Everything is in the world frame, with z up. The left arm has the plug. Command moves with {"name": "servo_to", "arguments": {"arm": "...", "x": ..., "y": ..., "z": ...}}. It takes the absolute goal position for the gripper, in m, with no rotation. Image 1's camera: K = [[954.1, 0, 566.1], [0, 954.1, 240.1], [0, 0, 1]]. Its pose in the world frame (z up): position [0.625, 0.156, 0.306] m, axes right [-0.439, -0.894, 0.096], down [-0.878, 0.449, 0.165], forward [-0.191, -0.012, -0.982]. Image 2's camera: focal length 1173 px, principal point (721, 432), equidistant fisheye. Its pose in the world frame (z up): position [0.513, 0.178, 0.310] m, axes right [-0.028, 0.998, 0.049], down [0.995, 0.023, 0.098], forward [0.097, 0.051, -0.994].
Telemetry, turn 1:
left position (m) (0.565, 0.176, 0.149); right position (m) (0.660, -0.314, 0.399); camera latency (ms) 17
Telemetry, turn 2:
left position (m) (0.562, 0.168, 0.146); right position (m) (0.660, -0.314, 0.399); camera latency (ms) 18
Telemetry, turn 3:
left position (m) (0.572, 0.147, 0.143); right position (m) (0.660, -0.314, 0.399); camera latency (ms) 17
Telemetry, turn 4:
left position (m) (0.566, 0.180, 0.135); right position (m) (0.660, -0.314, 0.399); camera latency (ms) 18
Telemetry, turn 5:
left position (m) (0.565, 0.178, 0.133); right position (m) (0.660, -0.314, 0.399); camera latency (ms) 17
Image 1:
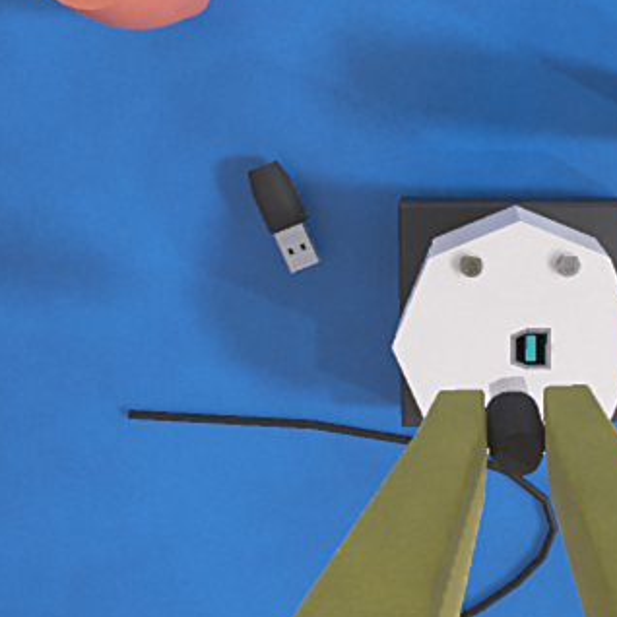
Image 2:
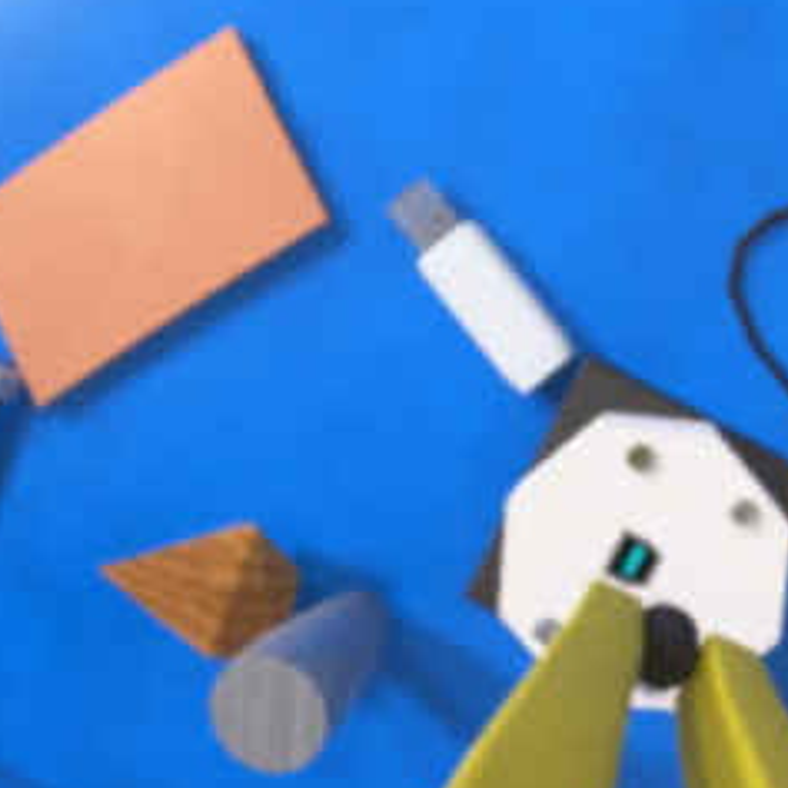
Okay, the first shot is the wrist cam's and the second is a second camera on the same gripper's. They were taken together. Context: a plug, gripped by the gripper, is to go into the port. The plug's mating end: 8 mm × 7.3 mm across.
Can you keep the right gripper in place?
{"name": "servo_to", "arguments": {"arm": "right", "x": 0.660, "y": -0.314, "z": 0.399}}

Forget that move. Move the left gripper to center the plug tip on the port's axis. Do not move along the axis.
{"name": "servo_to", "arguments": {"arm": "left", "x": 0.562, "y": 0.172, "z": 0.133}}
